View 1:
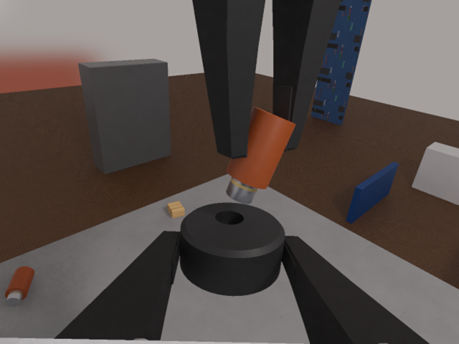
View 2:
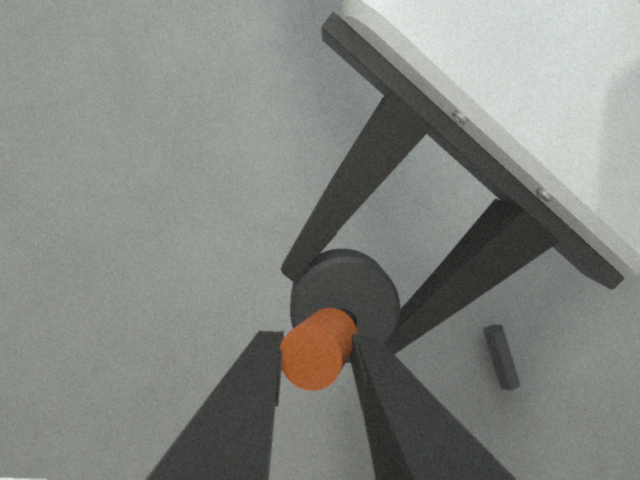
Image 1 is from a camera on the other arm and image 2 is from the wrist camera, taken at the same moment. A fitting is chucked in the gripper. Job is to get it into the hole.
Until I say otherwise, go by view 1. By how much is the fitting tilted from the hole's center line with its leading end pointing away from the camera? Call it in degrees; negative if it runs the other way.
-5
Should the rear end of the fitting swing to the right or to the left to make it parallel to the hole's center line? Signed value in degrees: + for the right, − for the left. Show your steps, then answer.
Leading end at (238, 197)
30 mm back along its center line: (271, 121)
If it were straight, that would be at (245, 116)
The difference has a component of 27.3 px to the right
At about 2.91 px/mm, that's 27.3 / 2.91 = 9.4 mm
Its rear end leans asin(9.4 / 30) = 18° that way, so its leading end points to the left
=> -18
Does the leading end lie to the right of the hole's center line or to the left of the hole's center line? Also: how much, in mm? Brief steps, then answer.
Leading end at (238, 197), hole at (229, 217)
Gap along the axis ≈ 8.2 mm
Pushed straight in, it lands at (236, 217)
Its miss has a component of 7.4 px to the right
Scale that way ≈ 2.65 px/mm
Offset = 7.4 / 2.65 = 2.8 mm
=> 2.8 mm right
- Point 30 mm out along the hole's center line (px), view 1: (235, 139)
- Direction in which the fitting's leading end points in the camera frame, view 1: [-0.38, 0.90, 0.22]
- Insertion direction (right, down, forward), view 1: [-0.07, 0.95, 0.31]
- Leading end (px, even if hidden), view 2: (335, 329)
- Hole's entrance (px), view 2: (341, 323)
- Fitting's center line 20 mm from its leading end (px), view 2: (321, 345)
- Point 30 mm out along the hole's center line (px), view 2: (352, 364)
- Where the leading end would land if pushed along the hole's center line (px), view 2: (333, 319)
